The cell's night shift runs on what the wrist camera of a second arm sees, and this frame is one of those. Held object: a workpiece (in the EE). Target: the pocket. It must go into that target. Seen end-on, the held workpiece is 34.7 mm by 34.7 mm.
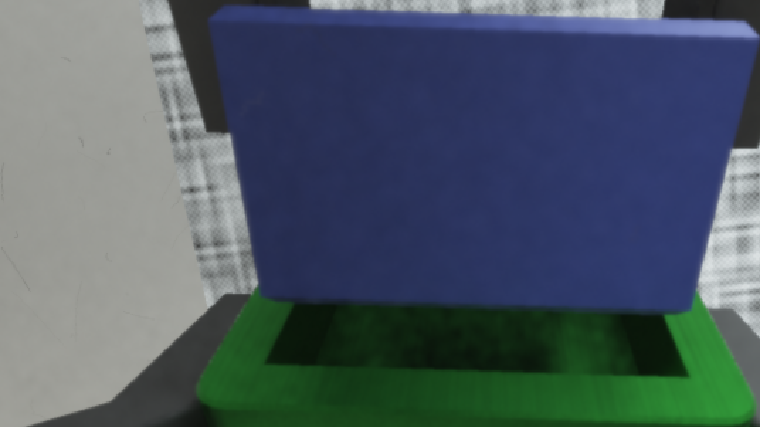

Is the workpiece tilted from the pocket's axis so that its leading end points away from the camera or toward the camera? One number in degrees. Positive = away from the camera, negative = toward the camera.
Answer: -9
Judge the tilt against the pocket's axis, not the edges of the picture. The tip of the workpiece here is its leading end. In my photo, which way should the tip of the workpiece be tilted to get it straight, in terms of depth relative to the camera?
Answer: Away from the camera
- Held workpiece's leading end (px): (478, 241)
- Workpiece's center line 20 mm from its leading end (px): (485, 29)
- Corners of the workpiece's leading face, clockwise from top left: (358, 196), (602, 204), (675, 314), (276, 302)
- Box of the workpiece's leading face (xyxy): [276, 196, 675, 314]
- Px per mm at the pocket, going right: 8.9
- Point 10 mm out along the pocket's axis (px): (483, 175)
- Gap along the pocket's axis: 2.7 mm
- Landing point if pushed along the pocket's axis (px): (477, 262)
